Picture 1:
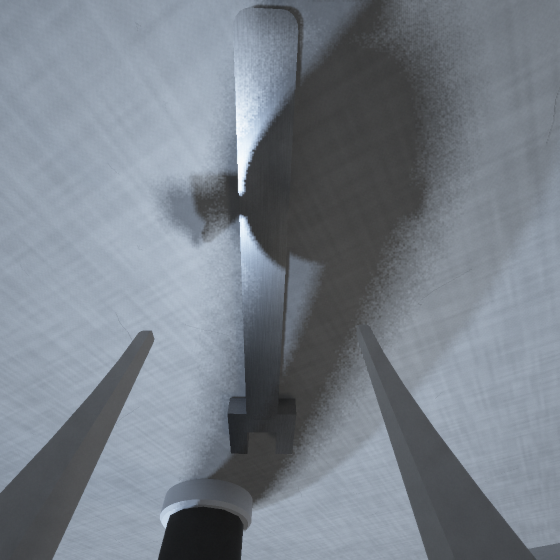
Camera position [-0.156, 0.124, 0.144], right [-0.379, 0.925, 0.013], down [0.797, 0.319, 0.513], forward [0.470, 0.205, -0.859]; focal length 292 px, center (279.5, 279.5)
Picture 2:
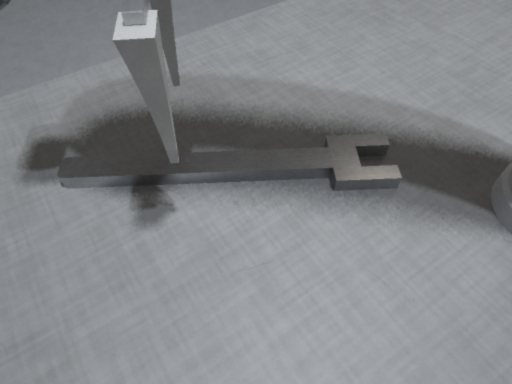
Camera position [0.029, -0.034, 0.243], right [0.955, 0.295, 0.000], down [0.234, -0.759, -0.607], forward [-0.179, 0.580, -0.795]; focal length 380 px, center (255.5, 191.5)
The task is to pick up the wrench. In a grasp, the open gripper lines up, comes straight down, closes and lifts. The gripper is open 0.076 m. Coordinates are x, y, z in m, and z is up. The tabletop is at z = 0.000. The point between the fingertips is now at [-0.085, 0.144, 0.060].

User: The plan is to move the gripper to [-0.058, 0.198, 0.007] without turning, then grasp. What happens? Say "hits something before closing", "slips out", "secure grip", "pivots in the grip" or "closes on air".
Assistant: hits something before closing

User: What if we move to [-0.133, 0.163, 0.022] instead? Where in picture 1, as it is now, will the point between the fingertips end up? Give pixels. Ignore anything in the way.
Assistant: [339, 204]

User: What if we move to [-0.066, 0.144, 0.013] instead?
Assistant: [248, 299]
